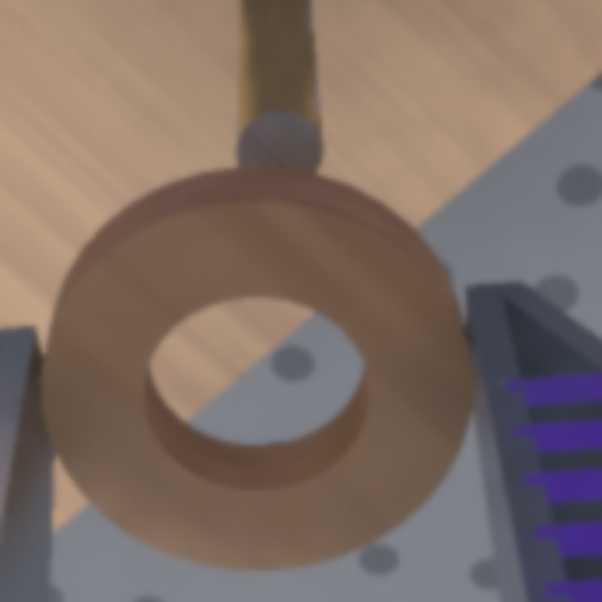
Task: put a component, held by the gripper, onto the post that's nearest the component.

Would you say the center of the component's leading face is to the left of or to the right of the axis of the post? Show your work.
Leading end at (256,353), post at (279,151)
Gap along the axis ≈ 23.3 mm
Pushed straight on, it lands at (256,221)
Its miss has a component of 23.8 px left
Scale that way ≈ 11.34 px/mm
Offset = 23.8 / 11.34 = 2.1 mm
So: Left
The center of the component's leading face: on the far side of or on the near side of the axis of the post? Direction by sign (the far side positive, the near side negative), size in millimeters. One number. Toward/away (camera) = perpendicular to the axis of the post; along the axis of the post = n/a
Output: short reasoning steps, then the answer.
Leading end at (256,353), post at (279,151)
Gap along the axis ≈ 23.3 mm
Pushed straight on, it lands at (256,221)
Its miss has a component of 69.7 px to the far side
Scale that way ≈ 10.3 px/mm
Offset = 69.7 / 10.3 = 6.8 mm
So: 6.8
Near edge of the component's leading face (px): (253,164)
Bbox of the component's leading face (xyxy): [50, 166, 464, 522]
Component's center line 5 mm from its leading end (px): (256,387)
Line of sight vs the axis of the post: 24°
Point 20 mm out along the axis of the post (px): (282,256)
